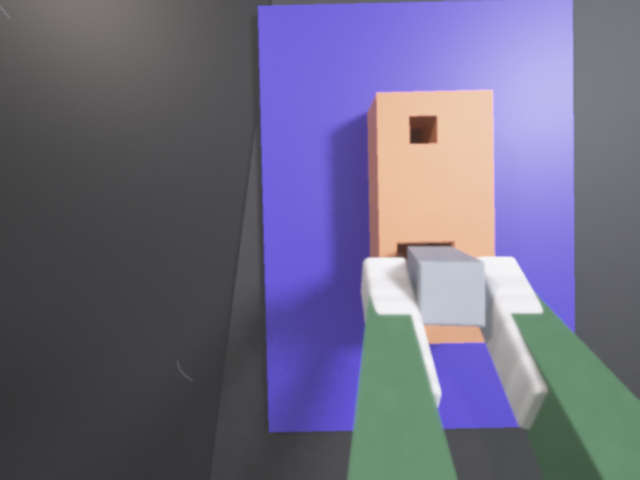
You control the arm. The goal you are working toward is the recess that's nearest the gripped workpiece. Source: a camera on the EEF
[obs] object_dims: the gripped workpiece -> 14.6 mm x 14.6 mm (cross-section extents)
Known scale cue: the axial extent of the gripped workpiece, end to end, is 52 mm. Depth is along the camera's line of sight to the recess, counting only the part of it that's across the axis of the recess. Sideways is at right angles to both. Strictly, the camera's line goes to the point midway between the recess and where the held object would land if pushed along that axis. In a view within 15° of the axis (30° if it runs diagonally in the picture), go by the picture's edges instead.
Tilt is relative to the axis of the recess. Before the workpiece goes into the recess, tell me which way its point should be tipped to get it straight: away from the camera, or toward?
Toward
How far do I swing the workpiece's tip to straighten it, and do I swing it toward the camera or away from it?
8.0°, toward the camera
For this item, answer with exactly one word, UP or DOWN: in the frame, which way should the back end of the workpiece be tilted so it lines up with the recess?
UP
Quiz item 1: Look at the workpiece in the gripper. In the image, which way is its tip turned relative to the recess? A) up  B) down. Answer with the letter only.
A
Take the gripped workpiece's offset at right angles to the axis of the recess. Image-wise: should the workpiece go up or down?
Down
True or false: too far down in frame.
False
